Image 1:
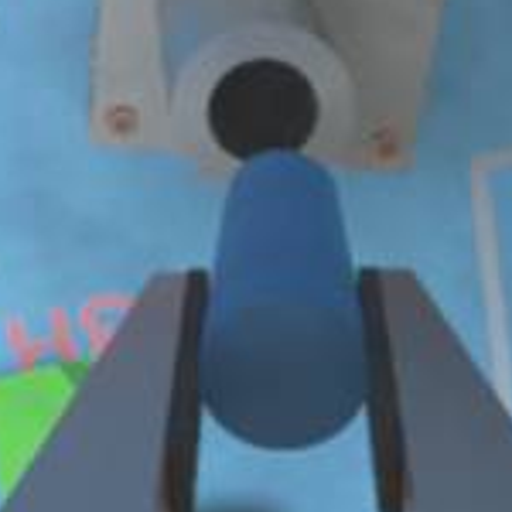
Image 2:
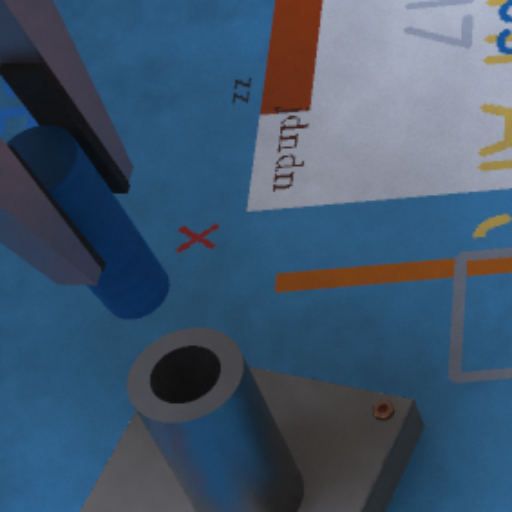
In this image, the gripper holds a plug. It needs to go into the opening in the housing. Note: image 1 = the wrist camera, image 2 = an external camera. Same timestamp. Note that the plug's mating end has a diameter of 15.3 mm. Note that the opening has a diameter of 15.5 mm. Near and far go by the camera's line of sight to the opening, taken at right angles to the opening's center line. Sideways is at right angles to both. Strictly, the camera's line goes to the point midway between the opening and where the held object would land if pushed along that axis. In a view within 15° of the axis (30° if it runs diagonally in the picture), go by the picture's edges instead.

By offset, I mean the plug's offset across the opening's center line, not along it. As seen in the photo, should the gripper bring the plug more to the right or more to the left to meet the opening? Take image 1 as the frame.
It should bring it more to the right.

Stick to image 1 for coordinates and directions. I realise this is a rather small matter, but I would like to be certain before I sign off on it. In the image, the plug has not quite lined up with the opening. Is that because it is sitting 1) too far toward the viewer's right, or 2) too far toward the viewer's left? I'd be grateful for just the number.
2

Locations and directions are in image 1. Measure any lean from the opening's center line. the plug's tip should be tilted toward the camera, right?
yes

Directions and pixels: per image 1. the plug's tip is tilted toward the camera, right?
no

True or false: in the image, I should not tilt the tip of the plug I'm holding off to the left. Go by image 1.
False

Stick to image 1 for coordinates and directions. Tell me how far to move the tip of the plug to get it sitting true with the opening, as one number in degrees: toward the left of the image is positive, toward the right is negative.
6°

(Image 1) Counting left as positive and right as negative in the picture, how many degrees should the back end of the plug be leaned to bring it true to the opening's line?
-6°
